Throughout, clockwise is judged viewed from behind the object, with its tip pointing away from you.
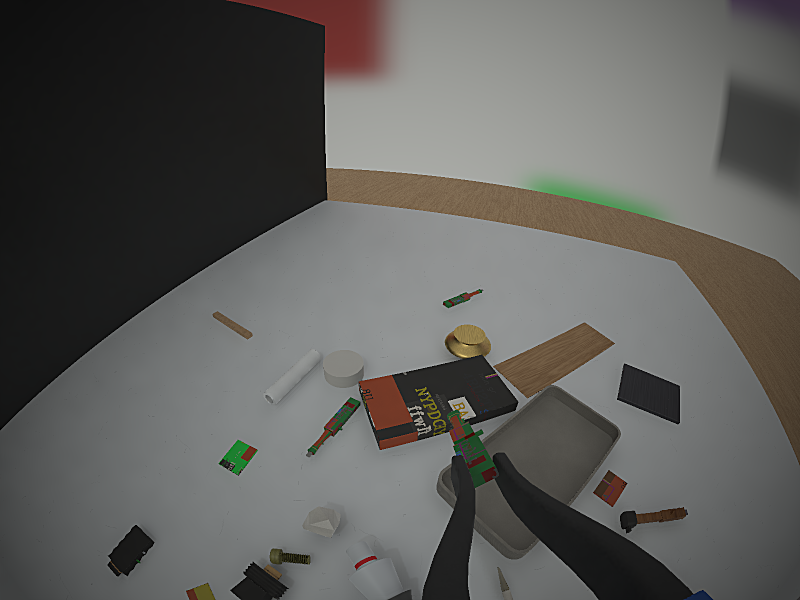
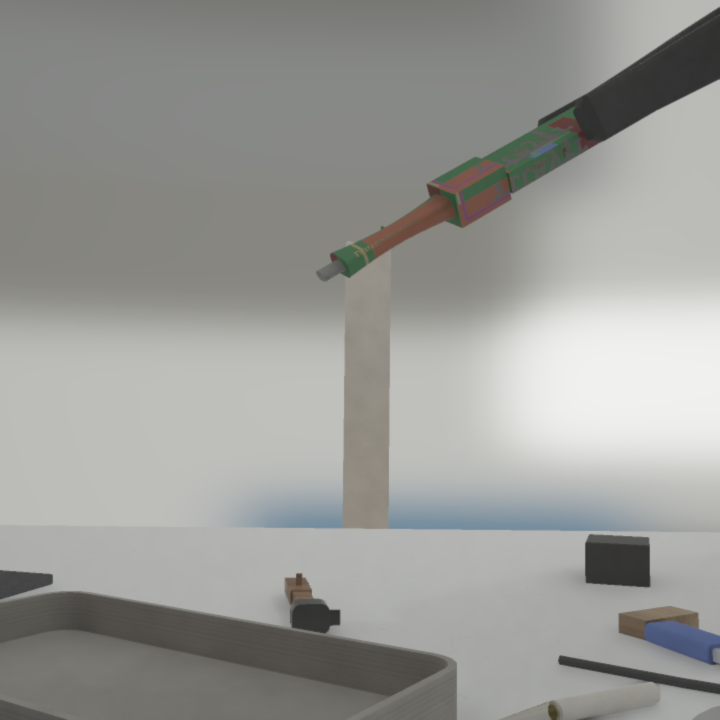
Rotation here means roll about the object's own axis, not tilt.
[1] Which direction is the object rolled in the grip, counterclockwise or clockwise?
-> Counterclockwise
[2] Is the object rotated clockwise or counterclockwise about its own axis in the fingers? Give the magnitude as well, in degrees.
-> Counterclockwise, 27°
